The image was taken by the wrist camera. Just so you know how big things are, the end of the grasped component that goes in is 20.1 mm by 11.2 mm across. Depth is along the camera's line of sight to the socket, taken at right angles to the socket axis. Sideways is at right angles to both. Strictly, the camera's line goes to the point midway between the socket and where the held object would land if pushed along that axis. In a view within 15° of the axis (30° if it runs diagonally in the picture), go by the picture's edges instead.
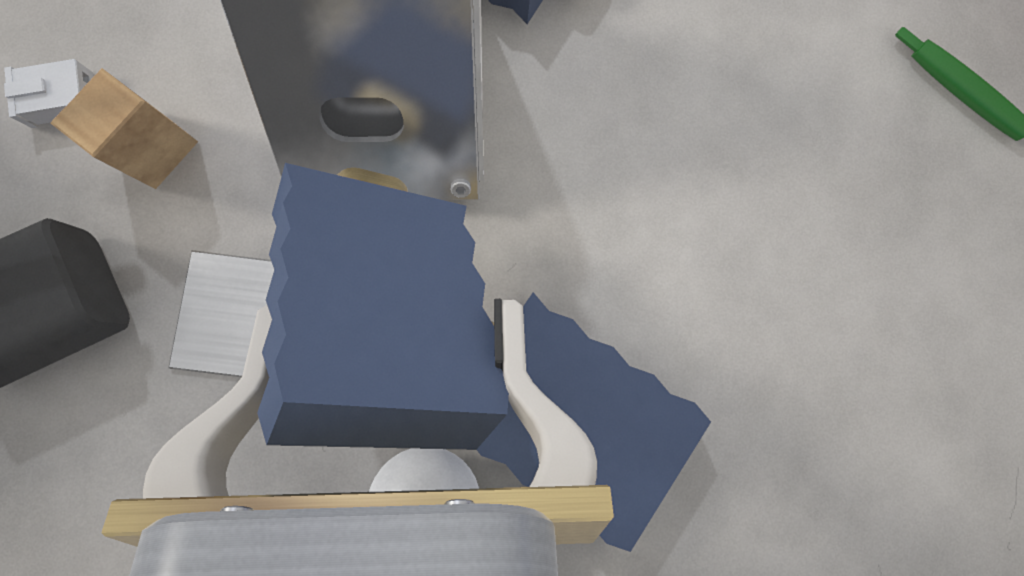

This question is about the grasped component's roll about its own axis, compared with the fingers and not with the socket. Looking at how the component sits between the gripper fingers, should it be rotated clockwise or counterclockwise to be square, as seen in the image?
Counterclockwise
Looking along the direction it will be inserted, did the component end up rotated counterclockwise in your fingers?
No
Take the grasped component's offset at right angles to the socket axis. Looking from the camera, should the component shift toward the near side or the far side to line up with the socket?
Near side
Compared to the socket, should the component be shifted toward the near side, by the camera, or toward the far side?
Toward the near side, 10 mm.
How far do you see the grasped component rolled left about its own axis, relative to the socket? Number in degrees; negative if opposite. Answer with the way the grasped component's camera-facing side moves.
-26
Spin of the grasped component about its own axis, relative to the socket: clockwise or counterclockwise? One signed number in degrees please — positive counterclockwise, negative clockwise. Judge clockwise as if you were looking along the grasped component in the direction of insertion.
-26
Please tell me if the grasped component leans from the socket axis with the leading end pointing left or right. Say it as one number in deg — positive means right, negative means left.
-10
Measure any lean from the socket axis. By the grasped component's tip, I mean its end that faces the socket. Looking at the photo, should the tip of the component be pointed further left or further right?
It should be pointed further right.
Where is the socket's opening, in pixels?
(361, 120)
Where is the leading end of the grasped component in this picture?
(370, 187)
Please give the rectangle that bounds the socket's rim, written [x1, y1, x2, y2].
[319, 97, 403, 142]
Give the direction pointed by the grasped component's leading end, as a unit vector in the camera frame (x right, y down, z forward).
[-0.21, -0.75, 0.63]
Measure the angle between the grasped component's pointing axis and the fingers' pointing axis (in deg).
12
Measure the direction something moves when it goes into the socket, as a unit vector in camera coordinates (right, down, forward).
[-0.04, -0.74, 0.67]
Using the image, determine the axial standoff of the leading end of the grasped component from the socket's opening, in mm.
15
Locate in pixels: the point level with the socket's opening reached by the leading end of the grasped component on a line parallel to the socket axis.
(377, 154)
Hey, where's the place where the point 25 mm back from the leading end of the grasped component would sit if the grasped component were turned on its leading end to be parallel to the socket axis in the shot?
(358, 251)
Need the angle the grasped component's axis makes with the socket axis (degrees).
10
